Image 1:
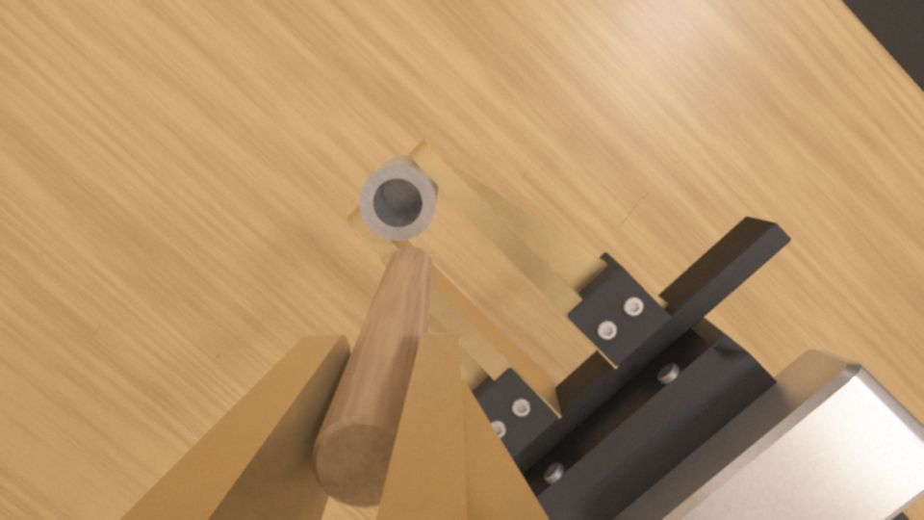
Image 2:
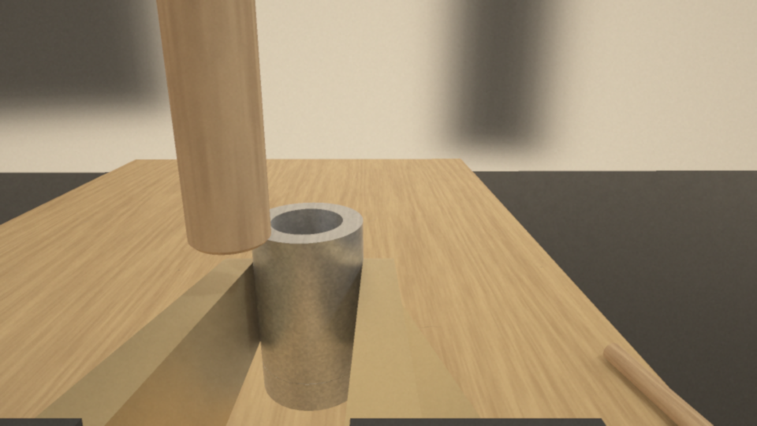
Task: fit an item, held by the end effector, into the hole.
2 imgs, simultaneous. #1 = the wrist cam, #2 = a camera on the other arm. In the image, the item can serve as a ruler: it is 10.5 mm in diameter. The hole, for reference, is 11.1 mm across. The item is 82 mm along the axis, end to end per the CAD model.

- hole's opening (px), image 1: (397, 203)
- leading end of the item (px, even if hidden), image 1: (410, 267)
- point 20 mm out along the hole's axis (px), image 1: (389, 218)
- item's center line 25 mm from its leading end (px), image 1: (402, 300)
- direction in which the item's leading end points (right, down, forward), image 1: [-0.02, -0.23, 0.97]
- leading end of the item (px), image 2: (230, 240)
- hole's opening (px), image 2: (307, 220)
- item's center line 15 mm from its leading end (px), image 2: (219, 125)
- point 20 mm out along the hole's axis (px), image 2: (300, 87)
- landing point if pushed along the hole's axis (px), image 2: (232, 254)
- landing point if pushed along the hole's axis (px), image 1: (411, 265)

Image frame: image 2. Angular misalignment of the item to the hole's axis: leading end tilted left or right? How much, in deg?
0°

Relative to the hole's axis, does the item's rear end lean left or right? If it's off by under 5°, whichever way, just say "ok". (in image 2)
ok

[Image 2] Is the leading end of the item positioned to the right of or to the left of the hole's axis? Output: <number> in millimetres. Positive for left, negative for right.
11

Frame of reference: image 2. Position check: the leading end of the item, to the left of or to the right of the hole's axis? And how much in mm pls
11 mm left

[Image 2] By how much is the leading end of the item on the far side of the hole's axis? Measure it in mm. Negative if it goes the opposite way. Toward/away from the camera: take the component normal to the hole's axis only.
-10

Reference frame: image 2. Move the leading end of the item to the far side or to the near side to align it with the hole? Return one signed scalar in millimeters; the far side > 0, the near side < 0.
10

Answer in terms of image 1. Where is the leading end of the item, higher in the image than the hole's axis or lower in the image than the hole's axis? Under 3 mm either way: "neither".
lower

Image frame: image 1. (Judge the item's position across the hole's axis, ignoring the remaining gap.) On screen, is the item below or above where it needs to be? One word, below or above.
below
